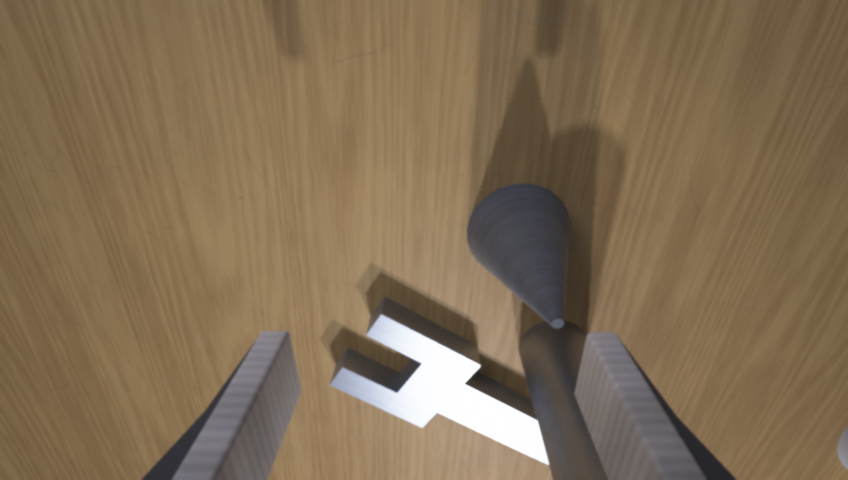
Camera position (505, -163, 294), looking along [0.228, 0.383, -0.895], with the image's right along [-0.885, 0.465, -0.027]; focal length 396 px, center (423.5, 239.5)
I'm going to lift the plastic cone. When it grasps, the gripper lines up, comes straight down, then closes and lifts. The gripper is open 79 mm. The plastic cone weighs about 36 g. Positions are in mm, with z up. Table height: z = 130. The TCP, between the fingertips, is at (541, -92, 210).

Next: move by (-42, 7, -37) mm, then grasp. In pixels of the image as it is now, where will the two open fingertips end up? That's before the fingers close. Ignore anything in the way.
(439, 258) and (670, 258)

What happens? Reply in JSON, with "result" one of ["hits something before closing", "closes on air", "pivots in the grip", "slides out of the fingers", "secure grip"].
{"result": "secure grip"}

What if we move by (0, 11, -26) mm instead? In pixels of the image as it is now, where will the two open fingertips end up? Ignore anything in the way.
(337, 329) and (564, 330)

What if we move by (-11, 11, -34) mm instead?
(368, 304) and (589, 304)

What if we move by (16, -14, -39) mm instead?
(272, 273) and (489, 273)

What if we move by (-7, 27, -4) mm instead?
(370, 405) and (627, 408)

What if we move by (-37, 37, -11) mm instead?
(469, 378) and (721, 380)

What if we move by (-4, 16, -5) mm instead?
(343, 381) and (605, 384)

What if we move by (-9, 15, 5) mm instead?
(347, 401) and (635, 405)

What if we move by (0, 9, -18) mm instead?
(329, 342) and (570, 344)
